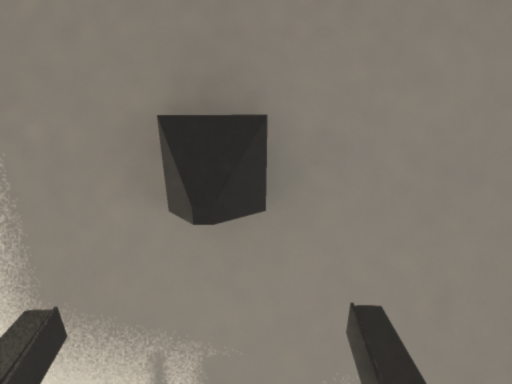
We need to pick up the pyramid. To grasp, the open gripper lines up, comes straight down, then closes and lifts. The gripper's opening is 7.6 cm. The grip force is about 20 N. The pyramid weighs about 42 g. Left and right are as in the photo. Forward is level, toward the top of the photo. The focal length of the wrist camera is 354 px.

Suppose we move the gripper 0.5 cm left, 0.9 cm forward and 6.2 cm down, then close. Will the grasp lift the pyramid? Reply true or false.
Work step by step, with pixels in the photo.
Open fingertips: (116, 189) and (300, 187)
Their height above the table: 2.7 cm
Way in: clear.
The fingers overlap it by 2.0 cm from their tips.
Width at the pads: 2.5 cm
Once gripped, the pads press on it about 25° from head-on.
Weight: about 42 g
Center of mass: (212, 177), 0.1 cm horizontally from the middle of where it's gripped
The pads can hold that.
Answer: true
